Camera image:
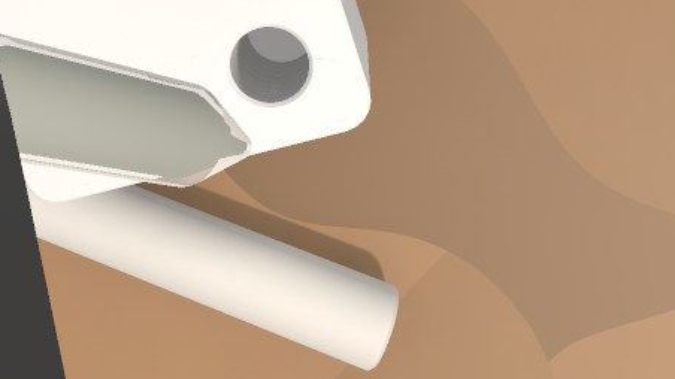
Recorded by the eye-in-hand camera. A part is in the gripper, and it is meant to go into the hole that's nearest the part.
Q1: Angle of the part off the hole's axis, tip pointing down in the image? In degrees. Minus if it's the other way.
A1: 19

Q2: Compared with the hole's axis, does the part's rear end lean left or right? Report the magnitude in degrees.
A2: 33° left

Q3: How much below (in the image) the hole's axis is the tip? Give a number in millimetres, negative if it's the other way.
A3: 0.0
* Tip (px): (241, 146)
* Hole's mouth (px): (268, 65)
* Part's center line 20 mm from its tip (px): (158, 129)
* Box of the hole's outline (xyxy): [229, 27, 308, 103]
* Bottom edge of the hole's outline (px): (267, 103)
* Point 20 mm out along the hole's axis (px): (261, 88)
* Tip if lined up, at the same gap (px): (241, 146)
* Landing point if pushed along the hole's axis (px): (268, 65)
